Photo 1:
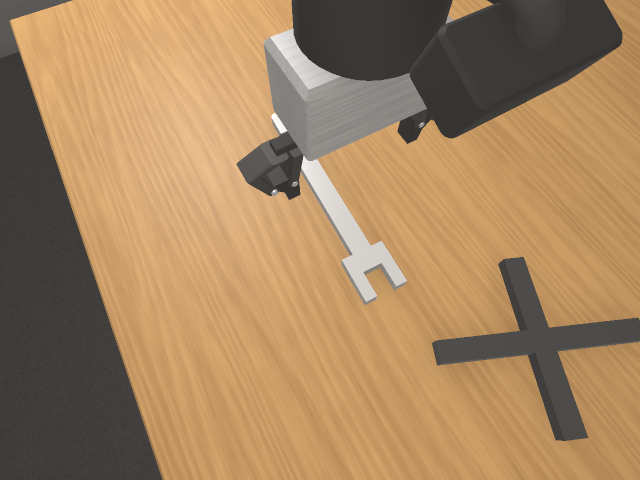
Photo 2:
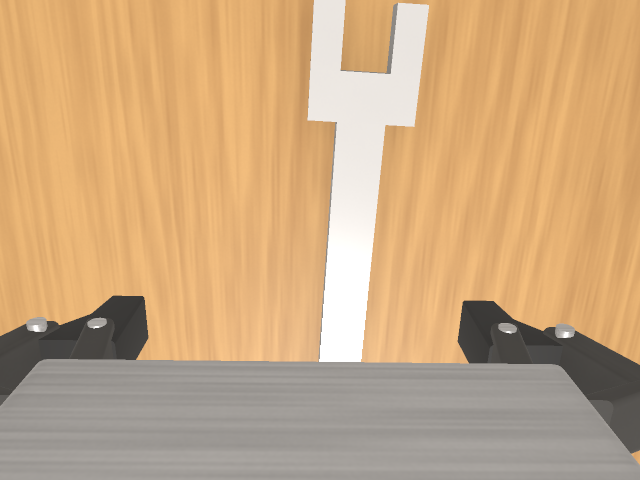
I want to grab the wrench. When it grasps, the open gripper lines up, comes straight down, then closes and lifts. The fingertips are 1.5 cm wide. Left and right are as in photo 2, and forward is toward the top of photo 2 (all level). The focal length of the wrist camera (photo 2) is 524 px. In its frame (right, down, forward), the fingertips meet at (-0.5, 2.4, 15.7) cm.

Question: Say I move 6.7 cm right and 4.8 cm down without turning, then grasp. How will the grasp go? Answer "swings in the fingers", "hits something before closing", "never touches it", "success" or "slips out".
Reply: hits something before closing

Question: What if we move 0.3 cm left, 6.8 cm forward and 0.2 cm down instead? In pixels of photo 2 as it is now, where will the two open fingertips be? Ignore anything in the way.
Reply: (109, 79) and (471, 88)

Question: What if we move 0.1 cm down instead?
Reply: (147, 317) and (459, 321)

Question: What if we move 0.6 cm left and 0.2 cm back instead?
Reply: (128, 324) and (440, 328)
